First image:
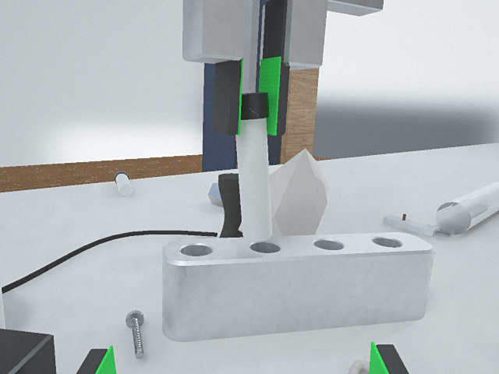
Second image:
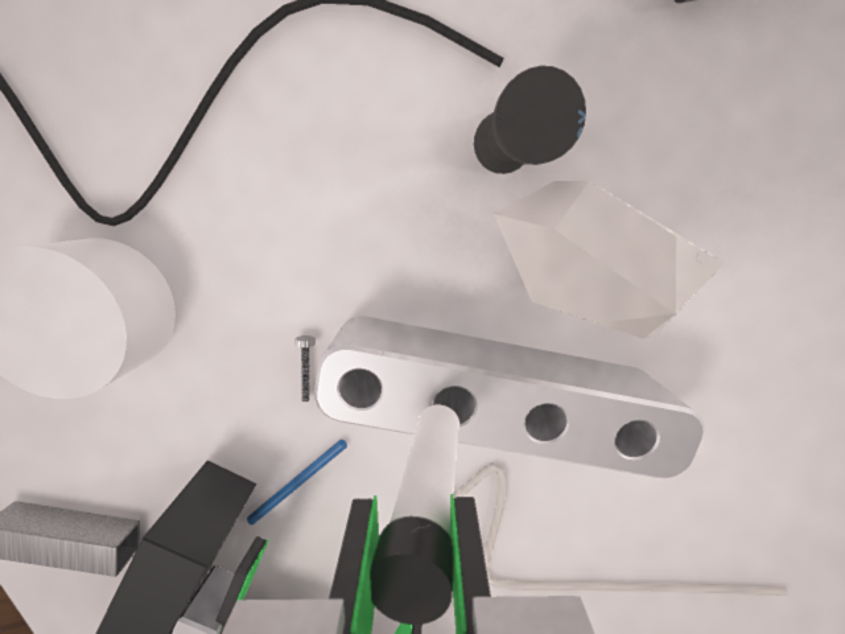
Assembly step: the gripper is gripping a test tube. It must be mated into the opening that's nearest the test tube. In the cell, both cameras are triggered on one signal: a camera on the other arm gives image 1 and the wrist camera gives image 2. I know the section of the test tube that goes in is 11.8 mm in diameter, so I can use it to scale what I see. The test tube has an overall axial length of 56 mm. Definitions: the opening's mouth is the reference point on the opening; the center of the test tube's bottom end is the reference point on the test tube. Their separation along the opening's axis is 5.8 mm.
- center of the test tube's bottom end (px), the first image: (257, 236)
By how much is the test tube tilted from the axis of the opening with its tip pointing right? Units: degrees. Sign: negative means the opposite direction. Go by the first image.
+6
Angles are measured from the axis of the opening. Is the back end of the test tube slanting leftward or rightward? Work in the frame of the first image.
It slants leftward.
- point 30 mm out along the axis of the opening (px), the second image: (462, 466)
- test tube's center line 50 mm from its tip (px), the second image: (414, 559)
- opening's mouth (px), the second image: (454, 406)
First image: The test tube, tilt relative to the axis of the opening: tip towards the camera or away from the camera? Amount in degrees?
away, 3 degrees
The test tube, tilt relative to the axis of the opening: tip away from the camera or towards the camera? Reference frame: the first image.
away
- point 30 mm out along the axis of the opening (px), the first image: (269, 176)
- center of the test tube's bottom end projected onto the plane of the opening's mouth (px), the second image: (438, 412)
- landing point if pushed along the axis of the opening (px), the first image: (256, 249)
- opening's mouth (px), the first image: (265, 246)
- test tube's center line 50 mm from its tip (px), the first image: (249, 111)
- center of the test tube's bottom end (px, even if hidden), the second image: (439, 422)
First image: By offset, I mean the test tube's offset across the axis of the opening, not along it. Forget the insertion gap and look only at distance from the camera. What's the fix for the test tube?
Move it away from the camera.
